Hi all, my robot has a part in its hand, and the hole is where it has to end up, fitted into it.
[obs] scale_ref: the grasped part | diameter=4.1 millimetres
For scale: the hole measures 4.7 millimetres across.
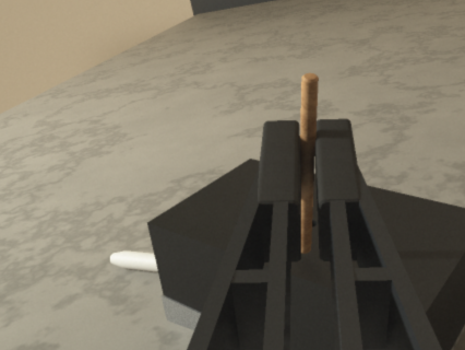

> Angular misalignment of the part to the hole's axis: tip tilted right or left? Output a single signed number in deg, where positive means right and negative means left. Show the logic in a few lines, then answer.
Tip at [304, 249]
50 mm back along its center line: [308, 118]
If it were straight, that would be at [292, 98]
The difference has a component of 14.8 px right
At about 3.74 px/mm, that's 14.8 / 3.74 = 4.0 mm
Its tail end leans asin(4.0 / 50) = 5° that way, so its tip points left
So: -5
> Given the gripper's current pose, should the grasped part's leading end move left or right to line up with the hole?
Right
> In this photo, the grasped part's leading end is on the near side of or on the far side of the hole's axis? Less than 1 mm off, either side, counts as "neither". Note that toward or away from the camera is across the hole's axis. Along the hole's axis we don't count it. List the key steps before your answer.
Tip at [304, 249], hole at [310, 223]
Gap along the axis ≈ 2.8 mm
Pushed straight in, it lands at [305, 256]
Its miss has a component of 32.6 px to the near side
Scale that way ≈ 1.66 px/mm
Offset = 32.6 / 1.66 = 19.6 mm
So: Near side
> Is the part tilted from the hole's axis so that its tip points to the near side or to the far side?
Far side
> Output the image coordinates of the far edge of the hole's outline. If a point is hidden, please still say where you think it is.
[310, 220]
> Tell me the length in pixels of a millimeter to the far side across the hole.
1.5
